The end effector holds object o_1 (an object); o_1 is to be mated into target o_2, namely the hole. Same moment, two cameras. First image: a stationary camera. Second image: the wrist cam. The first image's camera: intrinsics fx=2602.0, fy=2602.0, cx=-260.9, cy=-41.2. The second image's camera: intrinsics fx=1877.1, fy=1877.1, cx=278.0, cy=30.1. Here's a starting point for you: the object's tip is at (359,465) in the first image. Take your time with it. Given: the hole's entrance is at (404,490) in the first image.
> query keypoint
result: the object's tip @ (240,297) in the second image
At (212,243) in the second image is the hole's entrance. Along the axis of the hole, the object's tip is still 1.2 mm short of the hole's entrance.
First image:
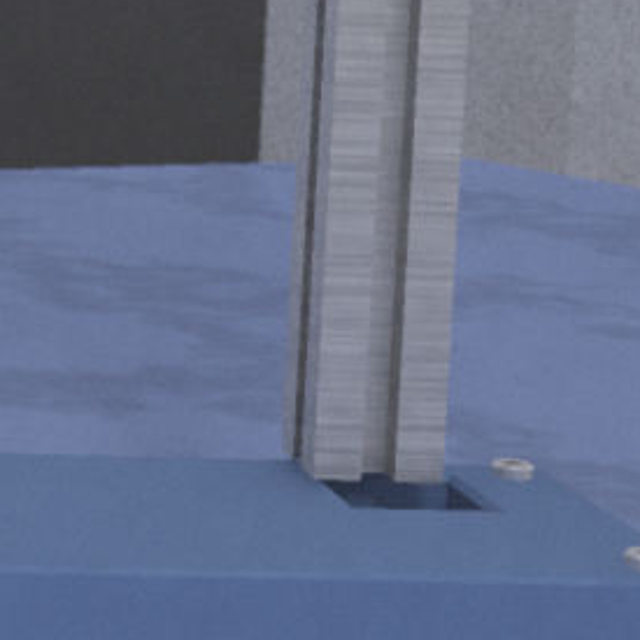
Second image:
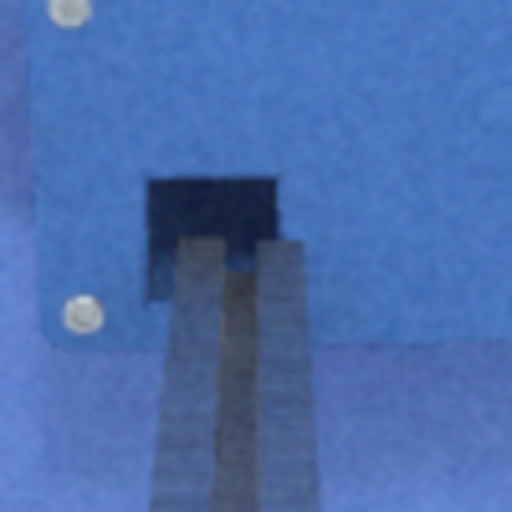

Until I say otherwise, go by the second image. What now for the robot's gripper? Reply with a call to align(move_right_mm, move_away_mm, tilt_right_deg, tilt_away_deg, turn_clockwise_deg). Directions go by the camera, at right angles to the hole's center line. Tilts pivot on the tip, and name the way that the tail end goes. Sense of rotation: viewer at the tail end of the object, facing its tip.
align(-3.6, -6.3, 0, 0, -2)
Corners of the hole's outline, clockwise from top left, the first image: (316,471), (447,474), (496,509), (357,506)
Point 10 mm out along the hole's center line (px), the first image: (408,404)
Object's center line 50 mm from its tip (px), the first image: (383,41)
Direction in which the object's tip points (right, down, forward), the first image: [-0.04, 1.00, 0.05]
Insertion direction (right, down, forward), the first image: [-0.04, 1.00, 0.05]
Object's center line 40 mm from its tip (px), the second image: (236,452)
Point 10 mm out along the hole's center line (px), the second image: (210,275)
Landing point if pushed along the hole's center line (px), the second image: (240,293)
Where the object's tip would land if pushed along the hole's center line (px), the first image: (359,475)
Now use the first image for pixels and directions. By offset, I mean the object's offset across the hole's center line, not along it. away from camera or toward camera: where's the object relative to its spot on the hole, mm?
away from camera, 5 mm
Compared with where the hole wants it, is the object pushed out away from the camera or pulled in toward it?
Pushed out
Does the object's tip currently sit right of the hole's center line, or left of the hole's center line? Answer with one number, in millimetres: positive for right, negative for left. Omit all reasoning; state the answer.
-5
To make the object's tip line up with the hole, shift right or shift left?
Right
